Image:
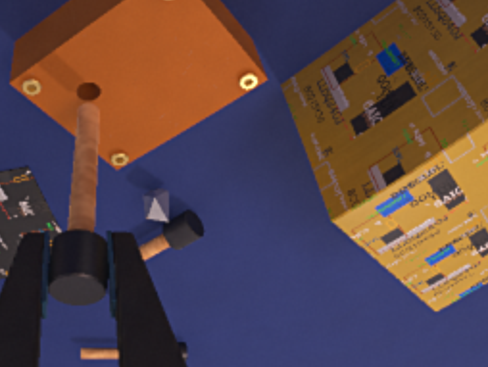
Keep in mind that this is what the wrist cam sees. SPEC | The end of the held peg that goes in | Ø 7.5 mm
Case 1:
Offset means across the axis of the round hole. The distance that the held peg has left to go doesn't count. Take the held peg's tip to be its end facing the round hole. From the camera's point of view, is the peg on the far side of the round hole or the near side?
The far side
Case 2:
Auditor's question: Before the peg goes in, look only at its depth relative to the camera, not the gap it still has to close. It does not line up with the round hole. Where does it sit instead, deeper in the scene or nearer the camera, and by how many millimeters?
Deeper in the scene, 3 mm
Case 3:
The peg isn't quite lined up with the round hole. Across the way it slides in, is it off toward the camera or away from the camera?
away
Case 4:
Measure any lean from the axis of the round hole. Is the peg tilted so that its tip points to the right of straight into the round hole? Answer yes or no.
yes
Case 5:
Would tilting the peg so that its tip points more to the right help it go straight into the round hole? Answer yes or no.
no
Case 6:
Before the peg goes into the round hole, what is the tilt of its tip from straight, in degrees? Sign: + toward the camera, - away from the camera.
-1.8°
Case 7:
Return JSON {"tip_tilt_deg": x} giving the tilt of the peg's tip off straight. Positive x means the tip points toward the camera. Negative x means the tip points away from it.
{"tip_tilt_deg": -1.8}
